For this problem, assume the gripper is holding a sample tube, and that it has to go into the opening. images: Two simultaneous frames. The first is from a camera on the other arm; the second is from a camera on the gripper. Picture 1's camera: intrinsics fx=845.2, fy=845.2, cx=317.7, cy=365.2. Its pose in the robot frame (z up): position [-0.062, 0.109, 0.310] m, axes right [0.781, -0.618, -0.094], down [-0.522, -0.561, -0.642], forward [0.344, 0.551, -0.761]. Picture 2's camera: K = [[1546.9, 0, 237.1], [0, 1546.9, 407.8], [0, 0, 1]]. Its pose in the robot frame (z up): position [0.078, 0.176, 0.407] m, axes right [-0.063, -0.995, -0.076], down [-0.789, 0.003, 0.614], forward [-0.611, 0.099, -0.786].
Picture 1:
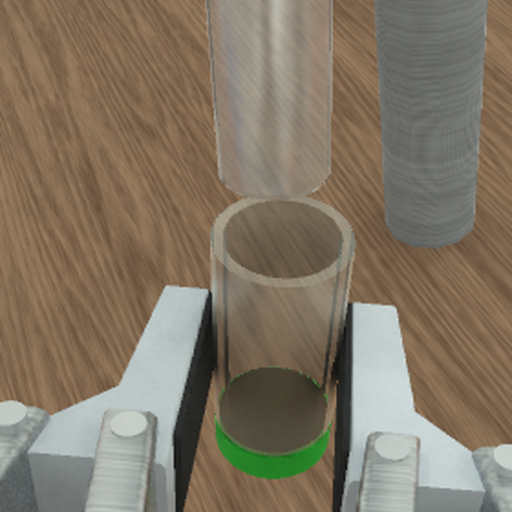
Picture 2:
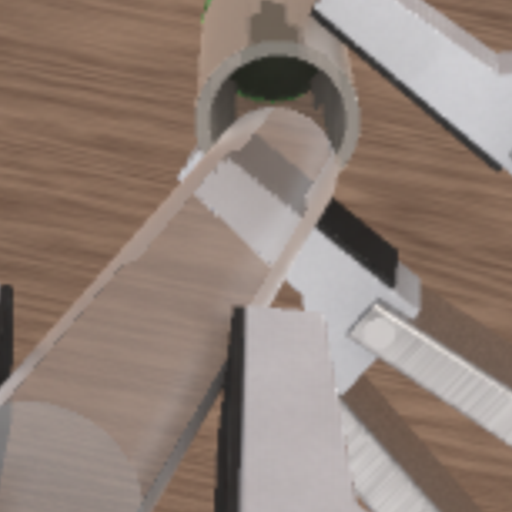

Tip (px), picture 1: [275, 178]
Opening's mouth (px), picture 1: [283, 237]
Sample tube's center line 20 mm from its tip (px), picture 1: [269, 23]
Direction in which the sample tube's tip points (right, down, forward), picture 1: [0.00, 0.81, 0.58]
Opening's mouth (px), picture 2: [277, 122]
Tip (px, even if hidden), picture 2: [278, 166]
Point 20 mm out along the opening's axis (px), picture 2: [281, 179]
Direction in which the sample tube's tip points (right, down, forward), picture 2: [0.22, -0.42, 0.88]
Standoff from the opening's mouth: 11 mm
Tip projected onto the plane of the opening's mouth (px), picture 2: [276, 136]
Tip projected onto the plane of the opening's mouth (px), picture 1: [272, 240]

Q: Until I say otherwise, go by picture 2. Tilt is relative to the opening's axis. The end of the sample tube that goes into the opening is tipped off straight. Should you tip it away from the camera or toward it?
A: toward

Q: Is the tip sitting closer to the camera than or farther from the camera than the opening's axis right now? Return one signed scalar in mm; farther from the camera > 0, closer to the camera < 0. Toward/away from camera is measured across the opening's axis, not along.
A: 2

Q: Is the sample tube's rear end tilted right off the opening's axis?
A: No

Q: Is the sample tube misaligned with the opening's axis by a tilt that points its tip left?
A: No

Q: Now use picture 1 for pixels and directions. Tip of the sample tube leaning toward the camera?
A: Yes

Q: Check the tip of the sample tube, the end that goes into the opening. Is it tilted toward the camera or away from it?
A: Toward the camera
